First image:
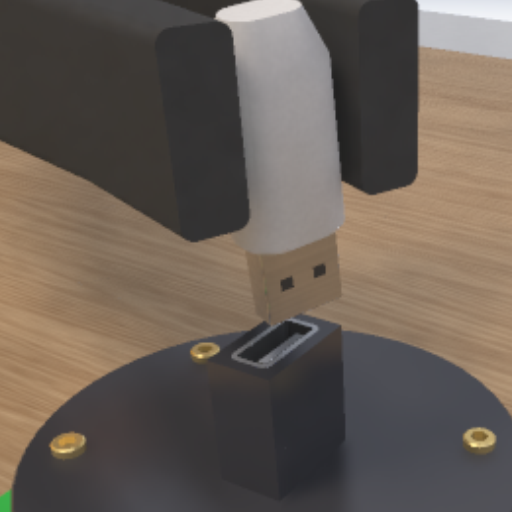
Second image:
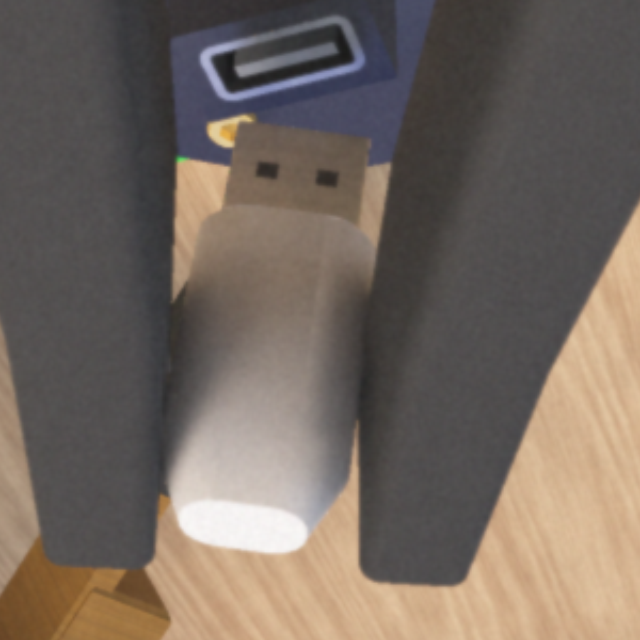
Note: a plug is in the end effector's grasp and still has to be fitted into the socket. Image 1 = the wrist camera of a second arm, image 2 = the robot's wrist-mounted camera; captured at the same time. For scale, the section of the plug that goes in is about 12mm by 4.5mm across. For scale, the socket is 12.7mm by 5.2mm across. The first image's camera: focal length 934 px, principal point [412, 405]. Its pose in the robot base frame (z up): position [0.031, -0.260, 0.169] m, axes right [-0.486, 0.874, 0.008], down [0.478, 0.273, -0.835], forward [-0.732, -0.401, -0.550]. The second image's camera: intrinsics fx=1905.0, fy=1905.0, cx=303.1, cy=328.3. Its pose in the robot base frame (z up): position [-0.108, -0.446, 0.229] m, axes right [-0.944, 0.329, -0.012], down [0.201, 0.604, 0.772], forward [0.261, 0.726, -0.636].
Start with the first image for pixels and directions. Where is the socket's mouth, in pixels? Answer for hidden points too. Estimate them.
[276, 342]

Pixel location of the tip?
[299, 305]

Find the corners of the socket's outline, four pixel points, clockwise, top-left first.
[235, 356], [286, 320], [314, 328], [264, 365]

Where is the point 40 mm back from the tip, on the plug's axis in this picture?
[259, 13]

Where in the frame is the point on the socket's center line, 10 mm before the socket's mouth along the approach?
[271, 280]

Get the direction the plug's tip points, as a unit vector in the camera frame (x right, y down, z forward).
[0.04, 0.77, 0.63]

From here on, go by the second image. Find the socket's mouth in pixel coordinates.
[282, 58]

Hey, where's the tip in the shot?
[302, 143]

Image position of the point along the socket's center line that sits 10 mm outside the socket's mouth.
[280, 136]

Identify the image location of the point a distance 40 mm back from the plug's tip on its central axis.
[243, 521]

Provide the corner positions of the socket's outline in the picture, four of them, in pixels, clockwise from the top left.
[207, 55], [339, 21], [357, 62], [227, 94]

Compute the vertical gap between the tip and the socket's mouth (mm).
7 mm

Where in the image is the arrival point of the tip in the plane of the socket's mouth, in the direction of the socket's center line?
[303, 90]

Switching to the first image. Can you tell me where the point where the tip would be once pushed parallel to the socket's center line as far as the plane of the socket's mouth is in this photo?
[302, 347]

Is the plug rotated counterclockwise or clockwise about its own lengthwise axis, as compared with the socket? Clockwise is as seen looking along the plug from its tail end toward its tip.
Clockwise

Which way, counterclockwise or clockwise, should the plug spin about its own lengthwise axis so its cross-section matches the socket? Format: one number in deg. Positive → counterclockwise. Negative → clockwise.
+24

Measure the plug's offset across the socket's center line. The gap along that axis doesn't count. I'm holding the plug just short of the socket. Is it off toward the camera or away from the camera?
It's off toward the camera.

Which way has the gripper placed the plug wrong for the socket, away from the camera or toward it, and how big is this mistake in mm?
Toward the camera, 2 mm.

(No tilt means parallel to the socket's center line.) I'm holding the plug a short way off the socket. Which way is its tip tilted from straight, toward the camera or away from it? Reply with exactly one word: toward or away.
away

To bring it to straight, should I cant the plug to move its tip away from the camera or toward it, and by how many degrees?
Tip toward the camera, 5°

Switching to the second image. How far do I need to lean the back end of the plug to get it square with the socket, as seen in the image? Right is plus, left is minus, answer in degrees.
6°
